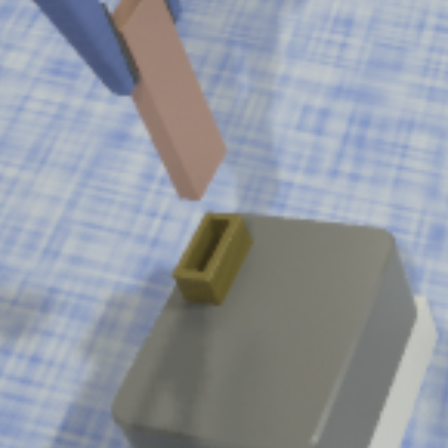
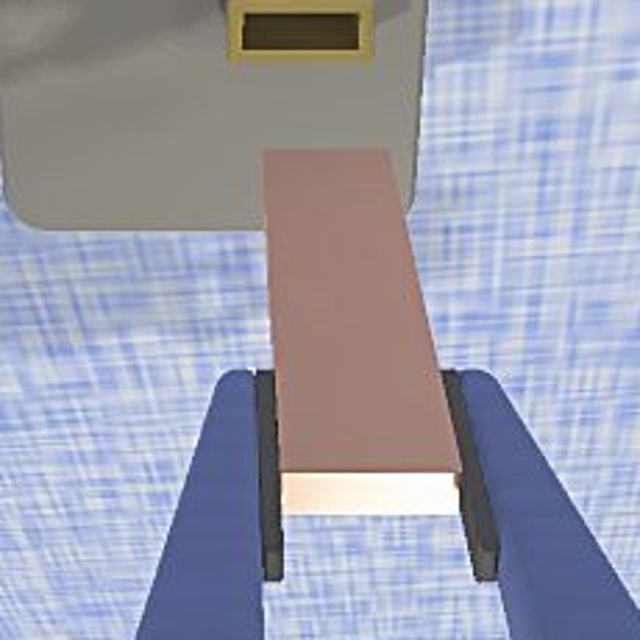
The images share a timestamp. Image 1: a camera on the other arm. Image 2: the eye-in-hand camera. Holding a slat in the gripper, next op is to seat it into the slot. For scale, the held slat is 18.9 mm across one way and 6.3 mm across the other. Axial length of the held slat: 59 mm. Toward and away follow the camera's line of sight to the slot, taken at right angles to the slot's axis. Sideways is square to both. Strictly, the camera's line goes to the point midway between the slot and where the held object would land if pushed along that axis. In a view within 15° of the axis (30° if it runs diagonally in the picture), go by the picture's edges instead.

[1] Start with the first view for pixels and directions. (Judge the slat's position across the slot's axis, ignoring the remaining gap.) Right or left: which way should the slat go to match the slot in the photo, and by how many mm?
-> Left, 7.5 mm
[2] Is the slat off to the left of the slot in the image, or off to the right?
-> It's off to the right.
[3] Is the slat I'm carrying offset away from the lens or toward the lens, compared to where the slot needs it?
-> It's offset toward the lens.
